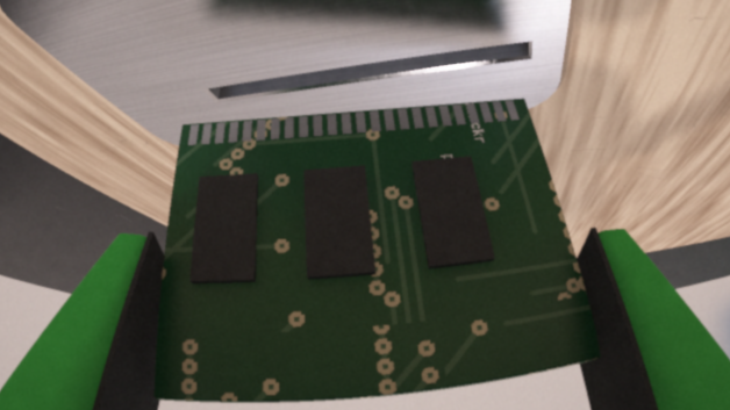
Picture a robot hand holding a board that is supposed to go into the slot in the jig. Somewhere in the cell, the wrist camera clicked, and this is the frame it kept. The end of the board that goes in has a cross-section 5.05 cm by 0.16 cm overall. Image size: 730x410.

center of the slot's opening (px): [359, 73]
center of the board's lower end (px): [354, 113]
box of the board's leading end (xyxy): [186, 97, 520, 129]
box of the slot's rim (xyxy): [206, 42, 529, 101]
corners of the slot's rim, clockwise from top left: [206, 90], [529, 42], [529, 57], [217, 101]
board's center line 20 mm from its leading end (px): [366, 242]
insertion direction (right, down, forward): [-0.01, -0.88, 0.47]
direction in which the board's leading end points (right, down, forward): [-0.09, -0.77, 0.63]
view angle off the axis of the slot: 58°
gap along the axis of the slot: 8.6 mm
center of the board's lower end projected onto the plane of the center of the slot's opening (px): [354, 63]
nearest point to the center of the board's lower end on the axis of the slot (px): [359, 122]
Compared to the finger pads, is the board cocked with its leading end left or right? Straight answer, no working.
left
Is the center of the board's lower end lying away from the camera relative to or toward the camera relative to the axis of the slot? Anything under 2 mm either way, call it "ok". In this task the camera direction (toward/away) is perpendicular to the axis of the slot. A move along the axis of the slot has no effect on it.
toward
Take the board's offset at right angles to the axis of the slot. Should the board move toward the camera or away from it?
away
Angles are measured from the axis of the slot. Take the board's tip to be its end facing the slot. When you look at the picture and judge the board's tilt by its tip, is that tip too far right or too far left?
The tip is too far left.
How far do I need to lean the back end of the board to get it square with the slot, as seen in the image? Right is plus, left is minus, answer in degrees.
-4°
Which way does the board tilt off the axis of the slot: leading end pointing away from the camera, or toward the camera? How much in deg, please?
away, 11°
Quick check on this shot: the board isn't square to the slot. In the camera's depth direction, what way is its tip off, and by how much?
Away from the camera, 11°
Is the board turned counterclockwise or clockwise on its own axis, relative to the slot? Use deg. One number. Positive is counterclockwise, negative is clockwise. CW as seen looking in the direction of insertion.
-14
